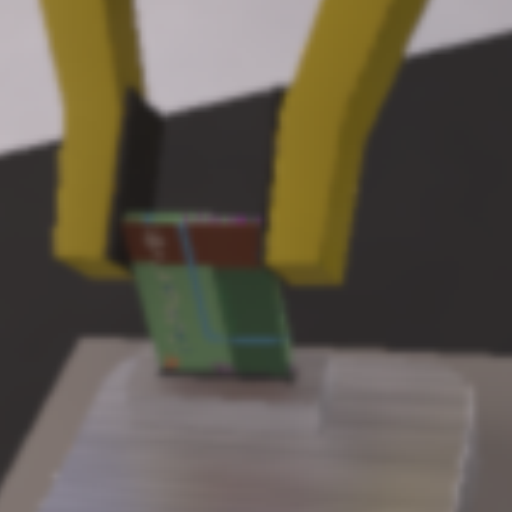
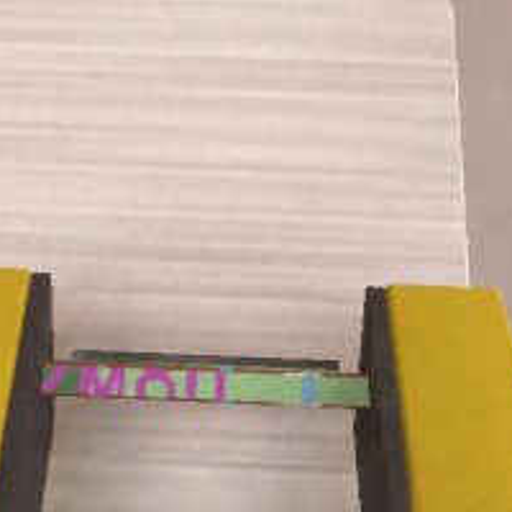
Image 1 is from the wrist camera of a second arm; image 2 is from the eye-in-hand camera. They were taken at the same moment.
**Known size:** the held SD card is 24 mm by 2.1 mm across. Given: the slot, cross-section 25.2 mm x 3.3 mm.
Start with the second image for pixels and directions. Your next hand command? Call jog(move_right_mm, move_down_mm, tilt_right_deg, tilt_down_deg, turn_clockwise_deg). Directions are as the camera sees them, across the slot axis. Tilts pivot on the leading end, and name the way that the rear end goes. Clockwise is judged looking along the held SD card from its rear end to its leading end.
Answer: jog(0.0, -0.2, 0, 0, 0)
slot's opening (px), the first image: (227, 373)
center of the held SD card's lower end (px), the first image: (226, 367)
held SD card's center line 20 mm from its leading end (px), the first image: (205, 277)
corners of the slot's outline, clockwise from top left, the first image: (162, 363), (299, 370), (294, 383), (156, 375)
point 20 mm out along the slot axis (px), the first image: (206, 283)
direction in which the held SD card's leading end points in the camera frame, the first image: [0.14, 0.81, 0.56]
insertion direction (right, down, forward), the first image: [0.14, 0.81, 0.56]
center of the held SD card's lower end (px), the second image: (204, 377)
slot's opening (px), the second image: (205, 375)
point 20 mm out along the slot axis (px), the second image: (204, 379)
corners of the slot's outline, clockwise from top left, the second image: (72, 349), (339, 360), (339, 402), (69, 390)
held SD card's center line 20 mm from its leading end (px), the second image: (205, 382)
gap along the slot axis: 1.1 mm
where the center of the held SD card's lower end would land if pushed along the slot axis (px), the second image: (204, 377)
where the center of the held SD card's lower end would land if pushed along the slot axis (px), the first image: (227, 372)
